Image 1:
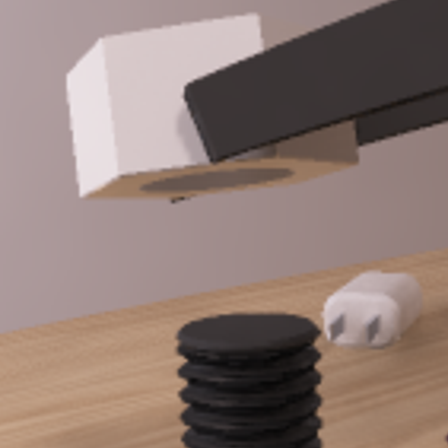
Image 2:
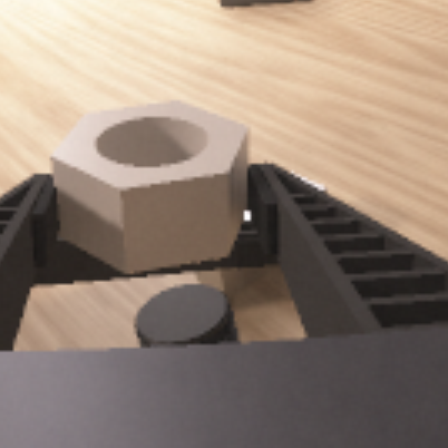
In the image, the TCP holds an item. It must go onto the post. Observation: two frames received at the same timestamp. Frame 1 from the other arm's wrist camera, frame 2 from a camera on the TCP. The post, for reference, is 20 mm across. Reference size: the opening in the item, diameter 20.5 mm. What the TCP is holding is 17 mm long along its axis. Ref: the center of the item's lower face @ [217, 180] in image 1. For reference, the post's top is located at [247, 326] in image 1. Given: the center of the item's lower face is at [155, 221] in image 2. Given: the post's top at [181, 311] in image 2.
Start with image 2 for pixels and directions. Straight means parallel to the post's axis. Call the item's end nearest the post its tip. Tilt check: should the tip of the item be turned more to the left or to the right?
right

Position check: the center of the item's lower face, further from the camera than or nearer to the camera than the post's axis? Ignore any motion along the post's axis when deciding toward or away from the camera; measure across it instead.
Further

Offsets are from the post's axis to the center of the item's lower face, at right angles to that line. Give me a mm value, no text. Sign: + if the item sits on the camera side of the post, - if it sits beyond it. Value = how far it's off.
-2.9

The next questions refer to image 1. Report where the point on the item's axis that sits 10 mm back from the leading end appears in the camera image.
[207, 105]

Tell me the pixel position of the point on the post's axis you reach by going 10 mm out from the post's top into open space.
[243, 252]

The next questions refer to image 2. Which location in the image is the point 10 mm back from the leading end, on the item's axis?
[153, 175]

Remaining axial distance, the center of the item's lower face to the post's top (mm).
19.8 mm

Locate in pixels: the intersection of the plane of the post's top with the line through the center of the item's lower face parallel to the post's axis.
[178, 303]

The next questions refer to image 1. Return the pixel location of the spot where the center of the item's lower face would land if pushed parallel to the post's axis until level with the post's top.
[226, 328]
